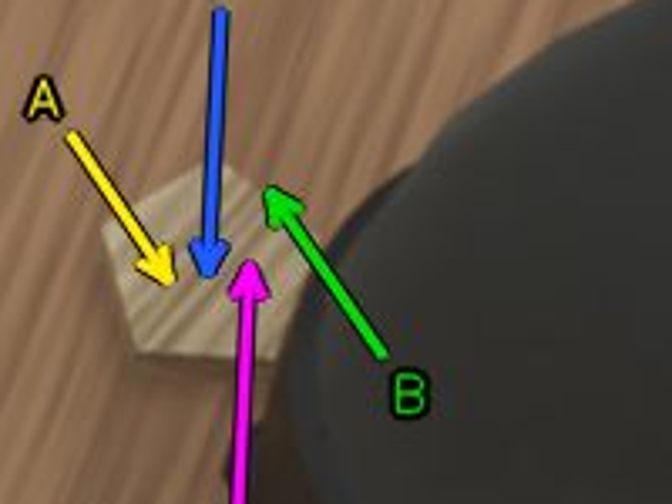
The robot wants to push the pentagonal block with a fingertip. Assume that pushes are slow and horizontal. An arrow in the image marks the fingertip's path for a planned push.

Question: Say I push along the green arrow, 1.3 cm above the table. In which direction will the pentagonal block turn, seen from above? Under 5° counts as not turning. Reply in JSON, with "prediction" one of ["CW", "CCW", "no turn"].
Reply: {"prediction": "CCW"}
